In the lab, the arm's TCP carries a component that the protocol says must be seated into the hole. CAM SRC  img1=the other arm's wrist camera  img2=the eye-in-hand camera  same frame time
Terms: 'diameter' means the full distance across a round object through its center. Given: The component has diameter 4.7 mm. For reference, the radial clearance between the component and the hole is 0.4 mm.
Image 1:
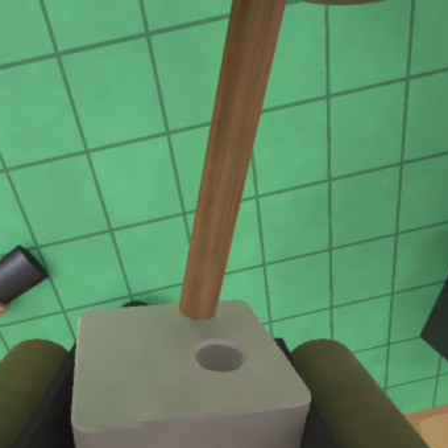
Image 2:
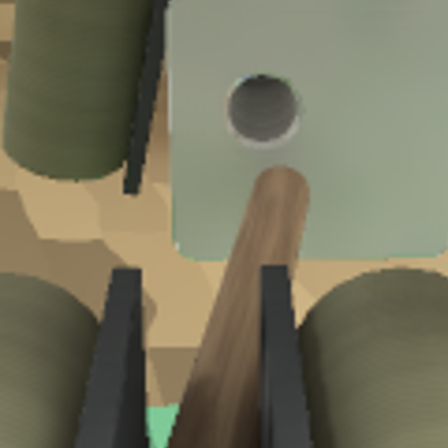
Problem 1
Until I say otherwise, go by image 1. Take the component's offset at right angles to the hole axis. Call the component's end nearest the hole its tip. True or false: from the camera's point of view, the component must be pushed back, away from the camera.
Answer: False

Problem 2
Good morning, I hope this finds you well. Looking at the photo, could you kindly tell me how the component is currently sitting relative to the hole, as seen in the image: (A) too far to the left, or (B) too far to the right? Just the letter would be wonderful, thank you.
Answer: A

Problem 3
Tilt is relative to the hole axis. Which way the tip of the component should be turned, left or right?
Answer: It should be turned to the right.

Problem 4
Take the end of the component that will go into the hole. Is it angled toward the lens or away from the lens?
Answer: Toward the lens

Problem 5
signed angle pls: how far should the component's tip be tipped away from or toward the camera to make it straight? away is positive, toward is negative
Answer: +2°

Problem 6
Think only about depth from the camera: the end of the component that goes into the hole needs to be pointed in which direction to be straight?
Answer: Away from the camera
